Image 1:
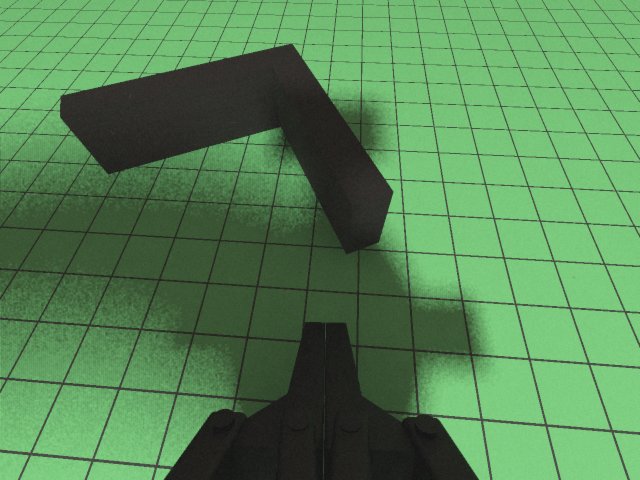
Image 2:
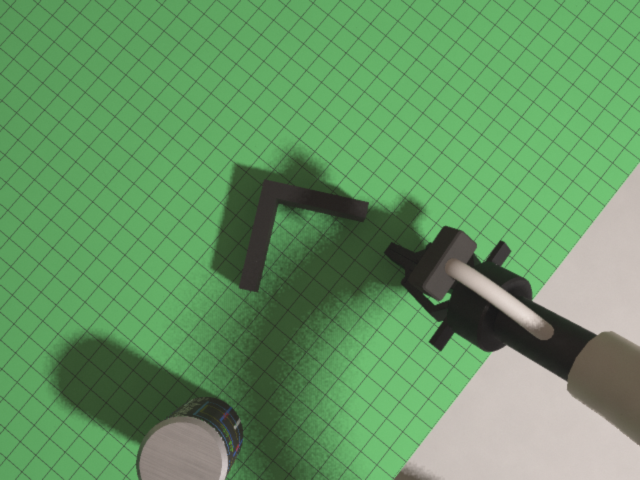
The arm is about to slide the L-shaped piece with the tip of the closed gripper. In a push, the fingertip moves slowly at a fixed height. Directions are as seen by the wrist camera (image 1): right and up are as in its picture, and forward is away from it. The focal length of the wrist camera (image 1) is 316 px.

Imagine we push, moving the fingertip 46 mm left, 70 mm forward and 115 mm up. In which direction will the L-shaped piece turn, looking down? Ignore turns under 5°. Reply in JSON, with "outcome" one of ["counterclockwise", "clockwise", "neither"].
{"outcome": "neither"}
